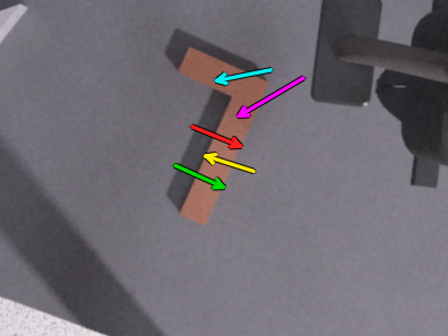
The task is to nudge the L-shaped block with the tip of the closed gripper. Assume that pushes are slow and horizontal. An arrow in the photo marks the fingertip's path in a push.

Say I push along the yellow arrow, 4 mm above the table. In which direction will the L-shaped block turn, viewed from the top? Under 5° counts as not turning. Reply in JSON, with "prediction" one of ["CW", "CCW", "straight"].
{"prediction": "CW"}
